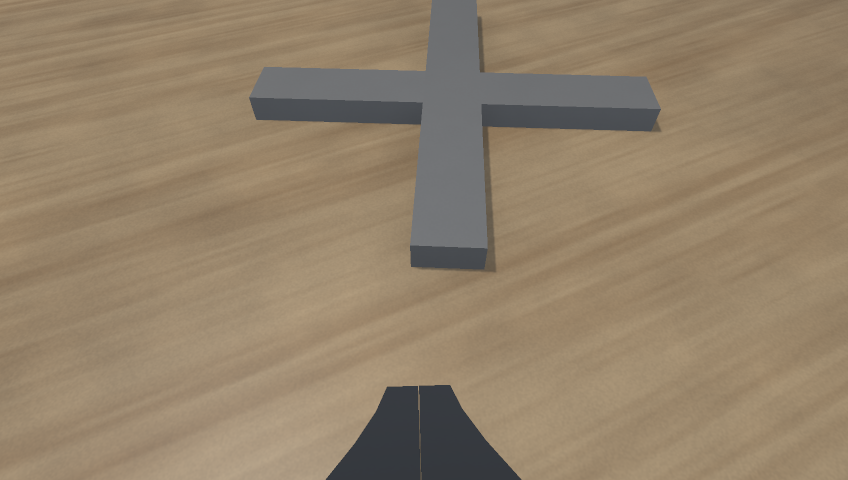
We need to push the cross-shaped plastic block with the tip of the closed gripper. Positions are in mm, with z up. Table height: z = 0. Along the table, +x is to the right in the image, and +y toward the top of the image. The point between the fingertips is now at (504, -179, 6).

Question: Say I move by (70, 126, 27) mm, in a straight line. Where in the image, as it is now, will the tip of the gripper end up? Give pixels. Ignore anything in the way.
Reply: (621, 29)

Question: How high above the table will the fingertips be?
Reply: 33 mm

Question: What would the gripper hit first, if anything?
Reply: Nothing
